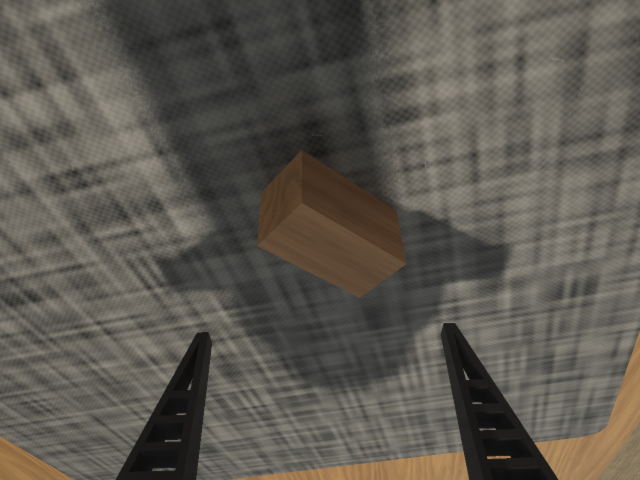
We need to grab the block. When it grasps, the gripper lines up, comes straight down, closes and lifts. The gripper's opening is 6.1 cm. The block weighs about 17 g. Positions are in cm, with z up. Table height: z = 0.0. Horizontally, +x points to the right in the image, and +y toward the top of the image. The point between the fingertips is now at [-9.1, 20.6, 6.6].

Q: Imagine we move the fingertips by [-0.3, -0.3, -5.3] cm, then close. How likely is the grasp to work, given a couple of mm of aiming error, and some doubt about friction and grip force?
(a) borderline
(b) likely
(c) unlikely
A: a

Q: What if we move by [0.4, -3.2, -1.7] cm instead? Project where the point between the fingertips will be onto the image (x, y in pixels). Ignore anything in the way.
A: [336, 343]

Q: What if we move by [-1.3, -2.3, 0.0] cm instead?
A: [280, 378]

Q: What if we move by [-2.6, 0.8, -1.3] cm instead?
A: [228, 280]

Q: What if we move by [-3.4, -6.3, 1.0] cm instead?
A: [224, 465]
